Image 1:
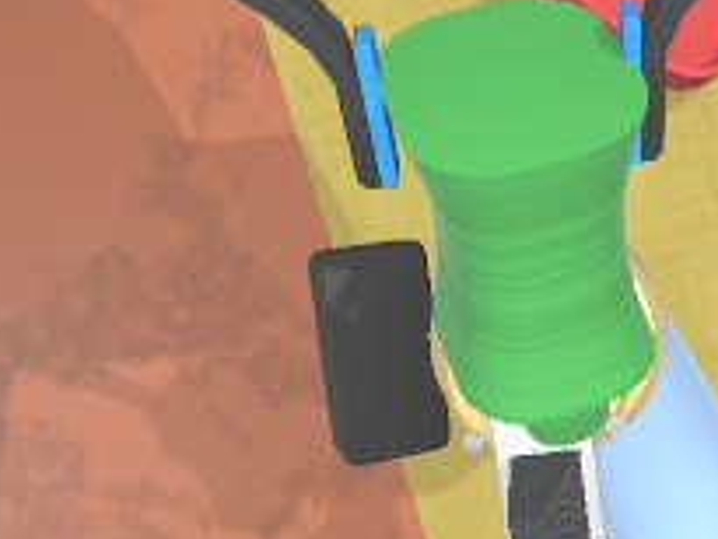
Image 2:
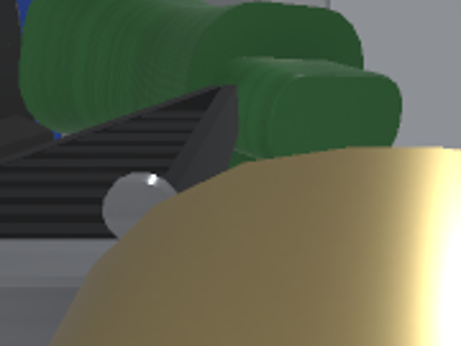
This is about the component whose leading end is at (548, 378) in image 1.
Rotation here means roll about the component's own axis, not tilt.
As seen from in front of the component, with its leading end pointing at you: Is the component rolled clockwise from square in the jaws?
yes
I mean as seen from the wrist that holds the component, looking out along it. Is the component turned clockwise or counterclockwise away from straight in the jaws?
counterclockwise
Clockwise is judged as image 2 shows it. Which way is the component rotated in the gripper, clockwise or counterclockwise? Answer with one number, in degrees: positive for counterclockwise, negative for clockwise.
-14
